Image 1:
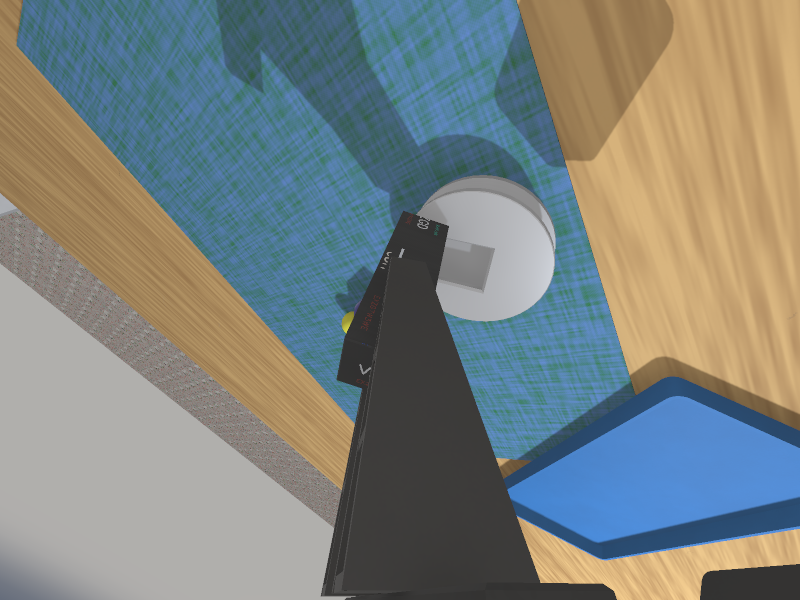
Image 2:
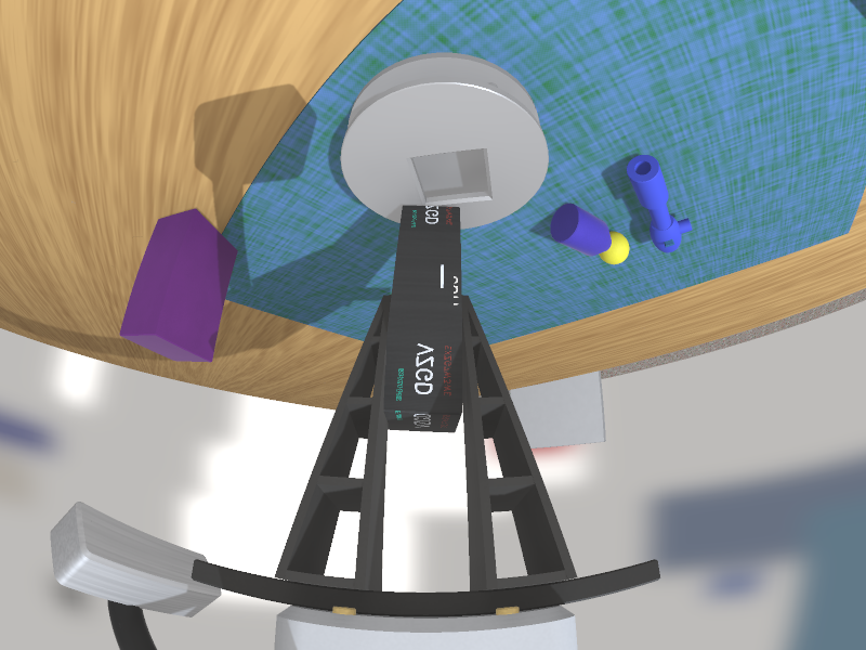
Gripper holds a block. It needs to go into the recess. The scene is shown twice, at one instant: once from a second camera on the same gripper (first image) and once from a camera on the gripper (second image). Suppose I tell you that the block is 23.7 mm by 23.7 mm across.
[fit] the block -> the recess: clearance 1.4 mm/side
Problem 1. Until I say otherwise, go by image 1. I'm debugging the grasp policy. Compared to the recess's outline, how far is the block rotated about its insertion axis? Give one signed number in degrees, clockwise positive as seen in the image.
12.3°

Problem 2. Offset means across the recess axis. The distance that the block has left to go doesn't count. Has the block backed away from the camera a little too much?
No

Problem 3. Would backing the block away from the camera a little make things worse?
No

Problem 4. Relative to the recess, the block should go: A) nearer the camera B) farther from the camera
B

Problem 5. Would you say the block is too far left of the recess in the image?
Yes

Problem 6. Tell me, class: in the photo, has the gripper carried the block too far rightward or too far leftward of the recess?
It has carried it too far leftward.

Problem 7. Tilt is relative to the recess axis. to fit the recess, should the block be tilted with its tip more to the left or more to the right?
right
